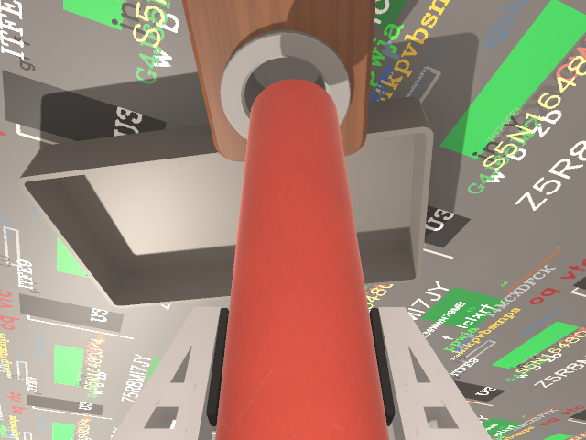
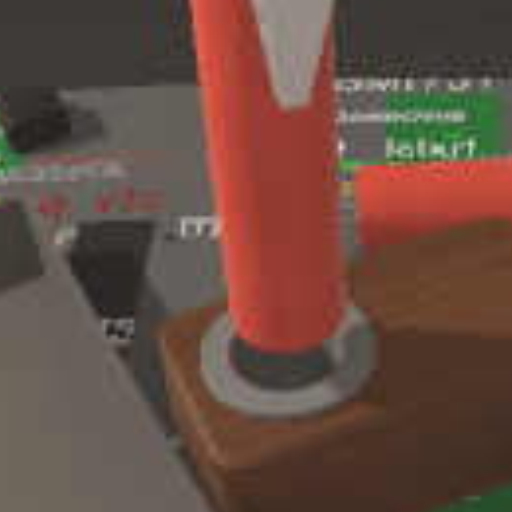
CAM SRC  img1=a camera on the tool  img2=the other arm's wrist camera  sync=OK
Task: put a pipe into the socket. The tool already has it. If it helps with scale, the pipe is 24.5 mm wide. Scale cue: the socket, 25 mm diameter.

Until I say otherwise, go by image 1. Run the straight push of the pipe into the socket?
Not yet. Move the pipe 2.5 mm left and 0.7 mm away from the camera. Then push it straight in.
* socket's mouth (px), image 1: [285, 98]
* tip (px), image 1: [293, 119]
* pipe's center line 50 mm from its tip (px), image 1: [297, 256]
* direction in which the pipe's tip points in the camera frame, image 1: [-0.01, -0.70, 0.71]
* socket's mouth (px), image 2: [288, 347]
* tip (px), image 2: [289, 311]
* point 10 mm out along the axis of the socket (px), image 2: [284, 314]
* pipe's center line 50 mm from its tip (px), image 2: [270, 116]
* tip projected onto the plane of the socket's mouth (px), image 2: [294, 354]
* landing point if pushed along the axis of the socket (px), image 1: [293, 96]
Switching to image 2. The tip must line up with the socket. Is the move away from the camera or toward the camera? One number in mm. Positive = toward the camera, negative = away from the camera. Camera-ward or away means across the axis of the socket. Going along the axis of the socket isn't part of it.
-2.3
